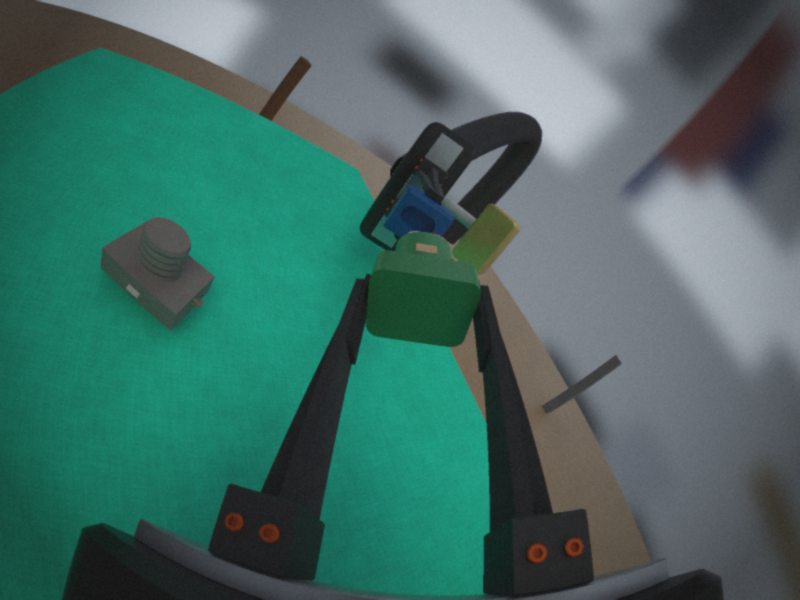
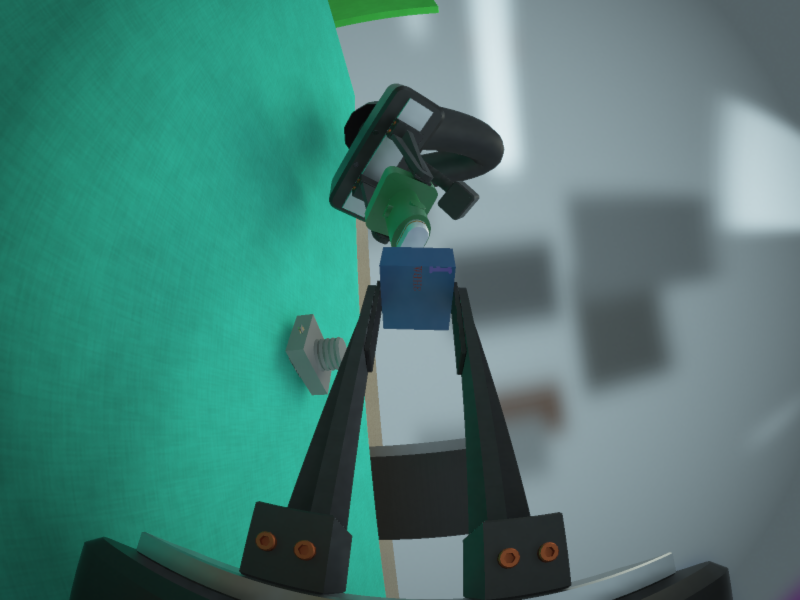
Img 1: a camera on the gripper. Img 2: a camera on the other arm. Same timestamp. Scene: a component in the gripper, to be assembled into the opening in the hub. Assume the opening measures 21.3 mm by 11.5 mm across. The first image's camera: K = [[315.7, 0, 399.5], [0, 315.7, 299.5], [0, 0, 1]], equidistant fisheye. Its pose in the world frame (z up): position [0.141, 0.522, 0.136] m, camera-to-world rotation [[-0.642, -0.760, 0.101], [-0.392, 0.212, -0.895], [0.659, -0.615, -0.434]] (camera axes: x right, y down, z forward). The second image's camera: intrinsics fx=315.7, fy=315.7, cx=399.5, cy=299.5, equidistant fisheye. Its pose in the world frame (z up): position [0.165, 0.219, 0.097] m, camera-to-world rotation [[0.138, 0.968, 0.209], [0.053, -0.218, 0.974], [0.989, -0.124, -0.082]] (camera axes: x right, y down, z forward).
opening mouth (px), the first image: (418, 220)
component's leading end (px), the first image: (424, 241)
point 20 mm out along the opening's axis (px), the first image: (419, 230)
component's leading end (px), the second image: (413, 244)
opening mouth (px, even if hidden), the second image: (419, 279)
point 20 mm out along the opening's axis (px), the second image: (419, 256)
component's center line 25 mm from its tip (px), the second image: (405, 220)
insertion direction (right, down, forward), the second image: [-0.06, 0.62, -0.78]
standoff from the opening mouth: 22 mm
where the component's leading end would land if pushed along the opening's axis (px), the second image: (412, 269)
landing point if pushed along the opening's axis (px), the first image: (422, 229)
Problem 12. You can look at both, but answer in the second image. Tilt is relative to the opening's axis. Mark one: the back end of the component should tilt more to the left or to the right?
right
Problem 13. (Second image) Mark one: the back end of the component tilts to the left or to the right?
left
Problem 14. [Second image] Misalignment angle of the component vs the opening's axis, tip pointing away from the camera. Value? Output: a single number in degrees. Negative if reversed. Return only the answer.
3
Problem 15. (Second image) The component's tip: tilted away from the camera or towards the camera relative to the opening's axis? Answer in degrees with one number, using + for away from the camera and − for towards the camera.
3
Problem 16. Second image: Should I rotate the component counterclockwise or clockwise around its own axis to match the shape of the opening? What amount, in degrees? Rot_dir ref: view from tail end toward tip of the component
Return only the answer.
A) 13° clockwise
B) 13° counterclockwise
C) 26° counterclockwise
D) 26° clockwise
D
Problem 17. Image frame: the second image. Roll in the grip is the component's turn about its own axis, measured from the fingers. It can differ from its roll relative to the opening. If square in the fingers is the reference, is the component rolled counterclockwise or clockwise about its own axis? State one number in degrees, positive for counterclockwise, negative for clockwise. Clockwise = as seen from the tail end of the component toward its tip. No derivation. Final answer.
-7
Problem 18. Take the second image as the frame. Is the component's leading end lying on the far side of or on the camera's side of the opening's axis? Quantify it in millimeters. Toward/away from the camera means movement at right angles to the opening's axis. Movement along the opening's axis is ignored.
5 mm to the camera's side
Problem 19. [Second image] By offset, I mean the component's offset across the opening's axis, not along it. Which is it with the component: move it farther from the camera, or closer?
Move it farther from the camera, 5 mm.
